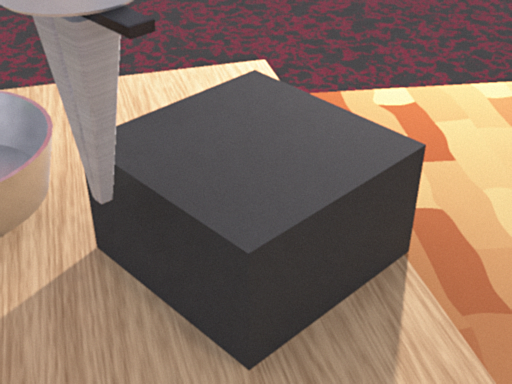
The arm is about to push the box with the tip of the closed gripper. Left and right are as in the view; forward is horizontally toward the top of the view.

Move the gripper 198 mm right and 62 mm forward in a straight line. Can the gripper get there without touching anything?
No.
